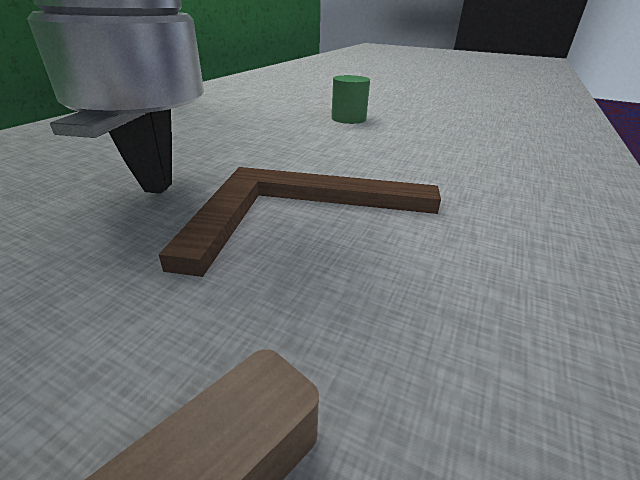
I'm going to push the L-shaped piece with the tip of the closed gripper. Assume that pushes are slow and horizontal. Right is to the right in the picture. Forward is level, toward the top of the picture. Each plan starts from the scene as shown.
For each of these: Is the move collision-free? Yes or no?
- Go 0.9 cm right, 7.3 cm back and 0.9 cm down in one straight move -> No
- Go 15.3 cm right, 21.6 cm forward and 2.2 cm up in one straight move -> No
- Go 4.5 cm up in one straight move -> Yes
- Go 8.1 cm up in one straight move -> Yes
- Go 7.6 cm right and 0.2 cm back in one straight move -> No
